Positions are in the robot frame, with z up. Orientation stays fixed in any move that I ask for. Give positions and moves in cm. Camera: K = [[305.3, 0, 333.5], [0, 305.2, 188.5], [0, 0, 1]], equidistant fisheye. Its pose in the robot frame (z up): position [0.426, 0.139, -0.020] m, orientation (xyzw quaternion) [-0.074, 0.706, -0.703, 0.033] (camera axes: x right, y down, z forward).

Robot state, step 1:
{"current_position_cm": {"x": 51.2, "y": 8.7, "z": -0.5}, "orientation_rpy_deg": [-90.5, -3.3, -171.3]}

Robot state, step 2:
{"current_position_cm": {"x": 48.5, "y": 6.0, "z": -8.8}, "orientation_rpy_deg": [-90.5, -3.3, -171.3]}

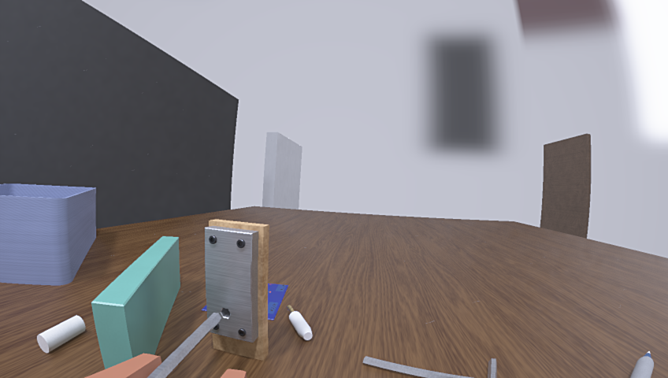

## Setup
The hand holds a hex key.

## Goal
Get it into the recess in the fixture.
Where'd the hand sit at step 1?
{"x": 51.2, "y": 8.7, "z": -0.5}
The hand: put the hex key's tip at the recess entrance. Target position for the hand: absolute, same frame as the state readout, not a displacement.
{"x": 48.4, "y": 5.3, "z": -8.9}
